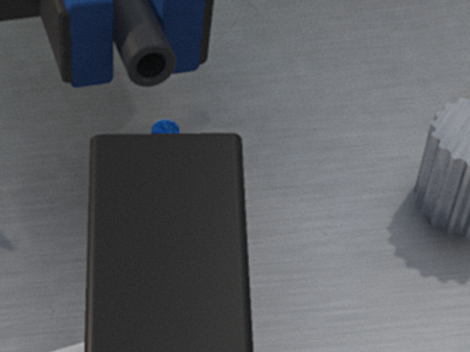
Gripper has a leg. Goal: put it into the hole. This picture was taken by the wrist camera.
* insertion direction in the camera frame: [-0.27, -0.75, 0.60]
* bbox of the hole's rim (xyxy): [137, 54, 166, 79]
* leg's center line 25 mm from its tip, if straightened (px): (203, 215)
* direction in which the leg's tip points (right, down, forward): [0.00, -0.79, 0.61]
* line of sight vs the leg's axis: 42 degrees
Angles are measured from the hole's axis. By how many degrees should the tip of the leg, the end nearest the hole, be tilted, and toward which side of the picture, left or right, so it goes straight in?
15° to the left
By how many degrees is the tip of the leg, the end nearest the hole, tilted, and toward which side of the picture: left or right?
15° to the right
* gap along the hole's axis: 17.8 mm
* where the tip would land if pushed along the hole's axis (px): (142, 77)
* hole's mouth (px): (152, 67)
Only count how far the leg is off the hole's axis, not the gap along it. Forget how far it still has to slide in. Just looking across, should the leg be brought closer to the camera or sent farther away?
closer
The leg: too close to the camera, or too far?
Too far
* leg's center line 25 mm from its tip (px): (166, 221)
